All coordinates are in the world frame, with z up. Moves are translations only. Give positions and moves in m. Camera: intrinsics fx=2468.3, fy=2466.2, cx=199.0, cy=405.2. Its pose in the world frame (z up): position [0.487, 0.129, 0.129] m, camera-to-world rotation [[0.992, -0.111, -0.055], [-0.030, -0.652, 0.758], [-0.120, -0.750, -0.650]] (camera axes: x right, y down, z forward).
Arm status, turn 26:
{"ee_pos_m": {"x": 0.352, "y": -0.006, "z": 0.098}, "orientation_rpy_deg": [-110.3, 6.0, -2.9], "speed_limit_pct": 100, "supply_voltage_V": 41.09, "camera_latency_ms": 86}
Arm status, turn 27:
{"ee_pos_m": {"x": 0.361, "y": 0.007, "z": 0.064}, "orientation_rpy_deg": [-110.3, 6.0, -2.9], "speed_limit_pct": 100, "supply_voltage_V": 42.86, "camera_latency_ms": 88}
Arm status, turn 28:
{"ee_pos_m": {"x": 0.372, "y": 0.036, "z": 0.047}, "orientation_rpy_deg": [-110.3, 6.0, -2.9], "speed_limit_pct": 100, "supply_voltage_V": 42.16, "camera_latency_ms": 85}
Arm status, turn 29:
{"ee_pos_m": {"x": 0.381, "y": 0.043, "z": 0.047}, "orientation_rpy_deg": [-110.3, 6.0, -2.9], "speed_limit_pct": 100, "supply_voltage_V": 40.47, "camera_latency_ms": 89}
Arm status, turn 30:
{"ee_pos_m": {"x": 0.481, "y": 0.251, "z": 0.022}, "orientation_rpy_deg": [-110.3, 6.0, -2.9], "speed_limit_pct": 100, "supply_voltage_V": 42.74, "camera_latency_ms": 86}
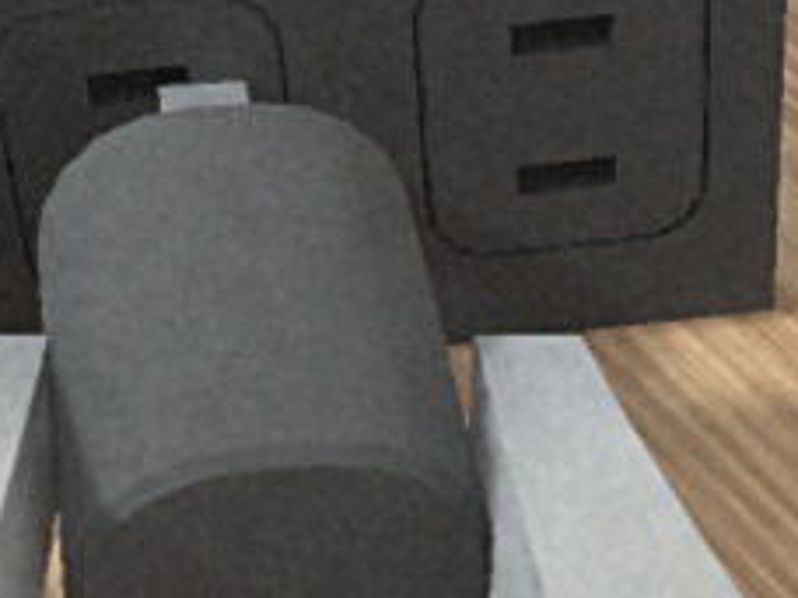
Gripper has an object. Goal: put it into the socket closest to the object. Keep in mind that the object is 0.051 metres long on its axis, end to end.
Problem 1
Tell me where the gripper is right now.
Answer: {"x": 0.481, "y": 0.251, "z": 0.022}
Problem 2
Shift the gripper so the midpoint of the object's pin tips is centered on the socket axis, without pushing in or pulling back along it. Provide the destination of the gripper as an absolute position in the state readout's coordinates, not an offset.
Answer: {"x": 0.477, "y": 0.251, "z": 0.023}
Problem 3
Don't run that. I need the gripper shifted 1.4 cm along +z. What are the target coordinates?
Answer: {"x": 0.481, "y": 0.251, "z": 0.036}
